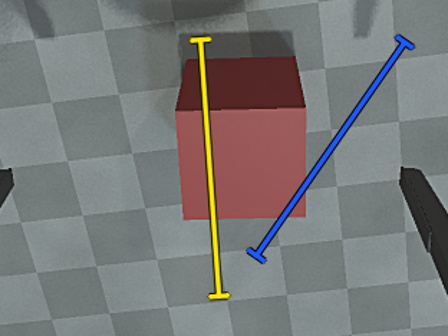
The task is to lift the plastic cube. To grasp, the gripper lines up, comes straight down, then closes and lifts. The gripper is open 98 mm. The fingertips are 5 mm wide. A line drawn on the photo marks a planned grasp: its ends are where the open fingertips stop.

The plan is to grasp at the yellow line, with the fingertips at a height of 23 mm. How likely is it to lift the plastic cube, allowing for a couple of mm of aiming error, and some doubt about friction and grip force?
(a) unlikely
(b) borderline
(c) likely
c
